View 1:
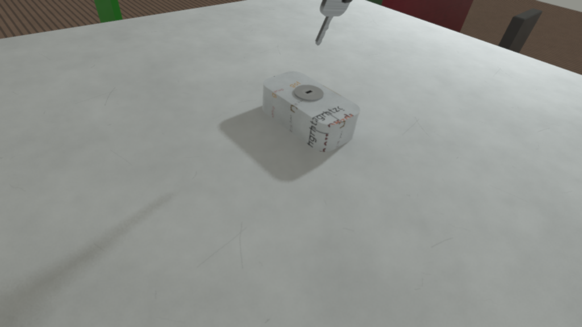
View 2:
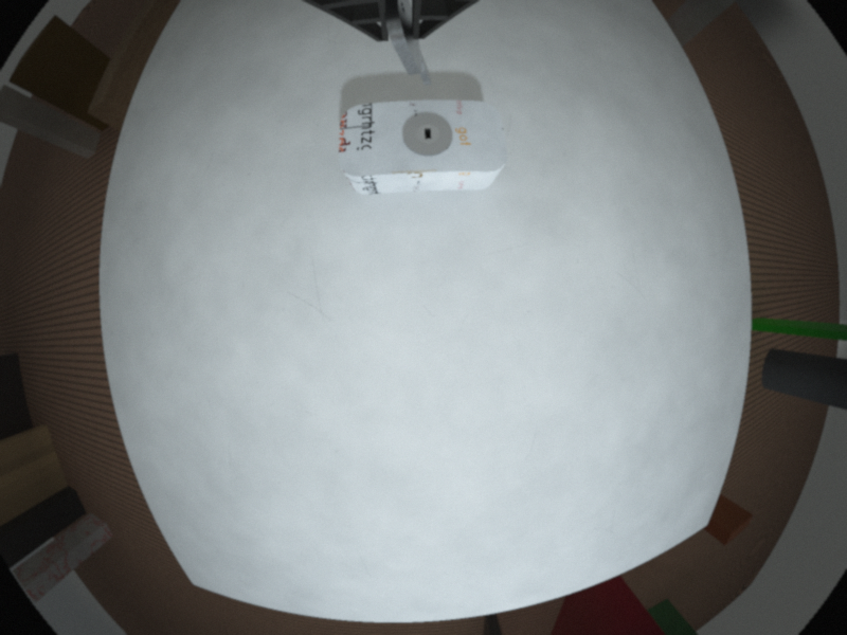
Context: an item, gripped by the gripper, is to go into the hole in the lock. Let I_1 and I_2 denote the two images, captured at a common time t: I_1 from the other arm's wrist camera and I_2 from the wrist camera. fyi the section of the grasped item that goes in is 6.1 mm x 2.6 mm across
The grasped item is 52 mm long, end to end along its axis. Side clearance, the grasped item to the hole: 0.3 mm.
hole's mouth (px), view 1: [308, 92]
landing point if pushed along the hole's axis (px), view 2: [424, 134]
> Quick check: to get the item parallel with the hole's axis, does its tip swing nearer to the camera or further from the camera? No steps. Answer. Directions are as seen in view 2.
nearer
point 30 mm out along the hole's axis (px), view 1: [313, 59]
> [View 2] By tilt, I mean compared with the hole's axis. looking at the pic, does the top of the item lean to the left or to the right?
left
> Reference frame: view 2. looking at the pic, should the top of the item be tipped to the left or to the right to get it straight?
right
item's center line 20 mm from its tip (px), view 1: [328, 20]
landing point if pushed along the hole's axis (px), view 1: [310, 92]
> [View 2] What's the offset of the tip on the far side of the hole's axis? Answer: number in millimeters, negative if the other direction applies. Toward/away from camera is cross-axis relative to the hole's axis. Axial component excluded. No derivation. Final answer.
-0.6
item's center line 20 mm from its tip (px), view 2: [417, 56]
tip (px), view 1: [317, 44]
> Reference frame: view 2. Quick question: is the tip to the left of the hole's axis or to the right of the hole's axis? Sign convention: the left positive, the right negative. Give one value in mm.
1.8
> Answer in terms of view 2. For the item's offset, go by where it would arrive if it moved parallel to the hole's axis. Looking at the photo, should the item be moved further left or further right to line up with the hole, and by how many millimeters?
Further right, 1.8 mm
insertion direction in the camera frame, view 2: [-0.05, -0.04, 1.00]
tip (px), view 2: [428, 83]
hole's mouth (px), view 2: [427, 133]
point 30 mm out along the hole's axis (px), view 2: [430, 100]
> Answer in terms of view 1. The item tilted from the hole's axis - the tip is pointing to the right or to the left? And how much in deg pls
16° left
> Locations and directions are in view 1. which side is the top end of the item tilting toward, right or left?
right
